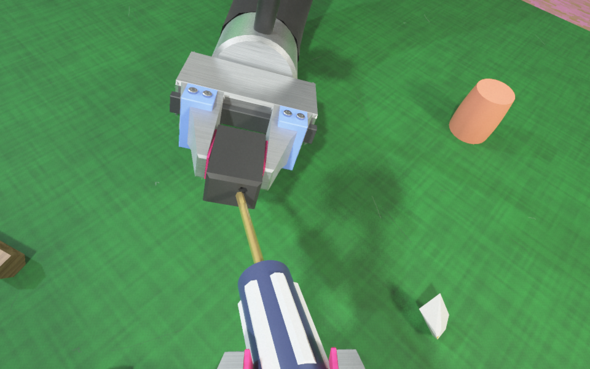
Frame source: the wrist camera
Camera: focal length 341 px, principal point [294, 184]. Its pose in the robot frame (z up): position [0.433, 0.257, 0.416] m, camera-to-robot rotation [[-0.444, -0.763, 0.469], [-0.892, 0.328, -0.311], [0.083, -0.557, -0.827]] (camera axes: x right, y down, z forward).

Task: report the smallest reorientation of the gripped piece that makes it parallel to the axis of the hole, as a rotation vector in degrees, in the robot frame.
[-9, -11, -15]

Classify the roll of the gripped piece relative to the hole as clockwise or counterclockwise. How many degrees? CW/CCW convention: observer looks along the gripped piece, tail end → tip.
Can't tell exactly from this view: probably between 10° clockwise and 32° counterclockwise. A closer look or another angle would help.
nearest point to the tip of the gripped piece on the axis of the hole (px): [242, 194]
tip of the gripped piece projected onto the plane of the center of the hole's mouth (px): [240, 190]

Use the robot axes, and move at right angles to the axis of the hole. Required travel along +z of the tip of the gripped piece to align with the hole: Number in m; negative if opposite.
-0.0001

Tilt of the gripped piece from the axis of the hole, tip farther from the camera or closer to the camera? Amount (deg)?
farther, 16°

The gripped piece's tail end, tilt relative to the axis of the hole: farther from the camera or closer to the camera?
closer
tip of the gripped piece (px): [239, 194]
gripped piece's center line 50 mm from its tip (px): [260, 266]

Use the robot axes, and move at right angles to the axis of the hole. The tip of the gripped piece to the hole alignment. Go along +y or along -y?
-y
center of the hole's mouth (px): [242, 190]
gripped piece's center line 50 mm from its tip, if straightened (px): [225, 289]
